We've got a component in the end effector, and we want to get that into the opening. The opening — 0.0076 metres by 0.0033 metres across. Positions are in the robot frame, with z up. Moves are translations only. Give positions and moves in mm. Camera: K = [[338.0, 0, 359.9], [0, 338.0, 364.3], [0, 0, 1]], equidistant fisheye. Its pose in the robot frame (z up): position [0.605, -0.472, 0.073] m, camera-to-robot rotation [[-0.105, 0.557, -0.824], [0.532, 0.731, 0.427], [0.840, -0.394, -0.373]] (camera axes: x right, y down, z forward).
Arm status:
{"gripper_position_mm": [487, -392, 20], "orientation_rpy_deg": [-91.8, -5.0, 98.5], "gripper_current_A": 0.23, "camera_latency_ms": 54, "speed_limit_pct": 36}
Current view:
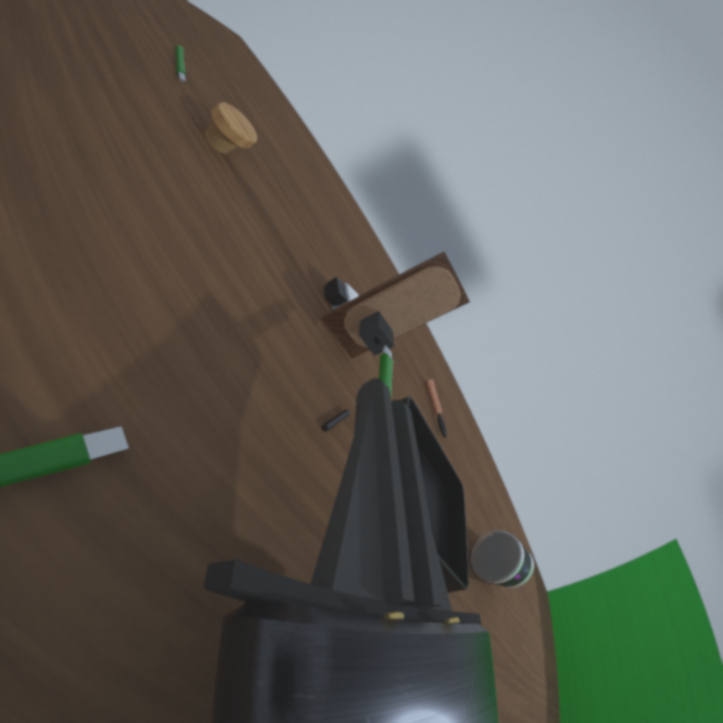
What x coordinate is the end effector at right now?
487 mm
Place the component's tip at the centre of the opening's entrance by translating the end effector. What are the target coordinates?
[478, -396, 15]
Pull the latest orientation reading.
[-91.8, -5.0, 98.5]
